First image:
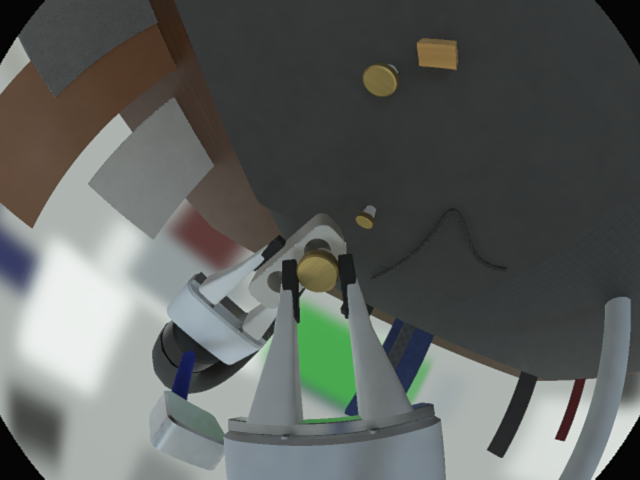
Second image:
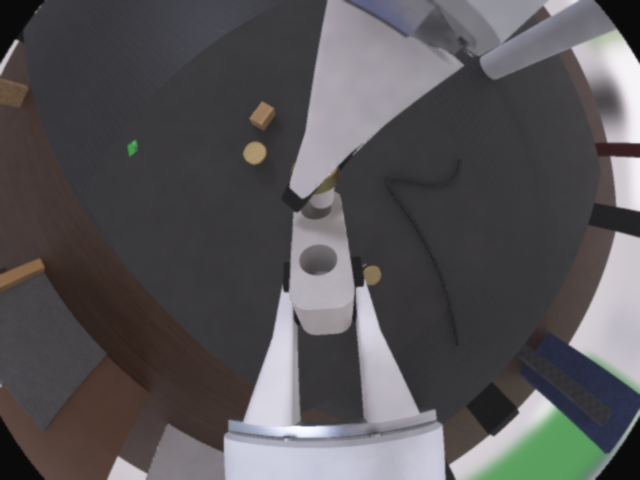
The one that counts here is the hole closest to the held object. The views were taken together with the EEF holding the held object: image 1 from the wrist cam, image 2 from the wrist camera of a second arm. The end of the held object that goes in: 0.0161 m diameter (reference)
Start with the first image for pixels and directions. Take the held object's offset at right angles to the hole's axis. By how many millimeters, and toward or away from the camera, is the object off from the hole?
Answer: 2.2 mm away from the camera.
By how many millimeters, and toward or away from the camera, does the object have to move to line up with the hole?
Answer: 2.2 mm toward the camera.
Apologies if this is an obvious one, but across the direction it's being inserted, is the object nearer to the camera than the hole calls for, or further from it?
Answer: further
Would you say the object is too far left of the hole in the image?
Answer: No
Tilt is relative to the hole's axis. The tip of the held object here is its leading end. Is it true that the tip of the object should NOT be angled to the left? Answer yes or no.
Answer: no
